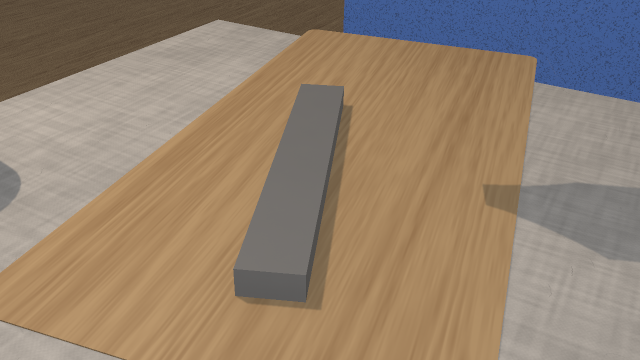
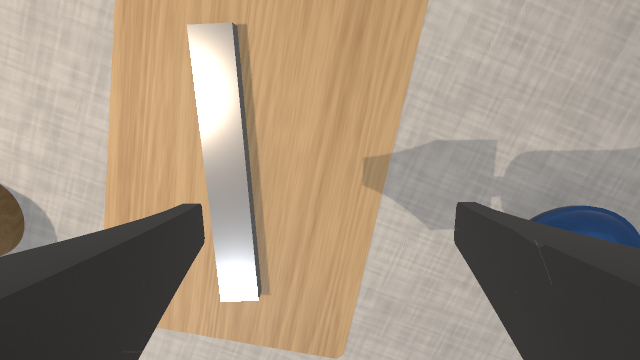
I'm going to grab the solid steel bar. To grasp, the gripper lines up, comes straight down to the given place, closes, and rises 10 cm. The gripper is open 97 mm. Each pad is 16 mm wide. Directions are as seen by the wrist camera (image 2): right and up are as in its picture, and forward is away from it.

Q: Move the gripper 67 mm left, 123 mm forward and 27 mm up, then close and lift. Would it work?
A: Yes

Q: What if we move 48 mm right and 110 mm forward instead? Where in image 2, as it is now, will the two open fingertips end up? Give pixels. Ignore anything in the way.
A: (324, 204) and (467, 203)

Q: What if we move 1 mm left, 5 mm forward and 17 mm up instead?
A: (204, 179) and (447, 177)

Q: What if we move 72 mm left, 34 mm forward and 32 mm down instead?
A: (74, 282) and (276, 282)

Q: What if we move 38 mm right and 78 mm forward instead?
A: (308, 207) and (472, 207)
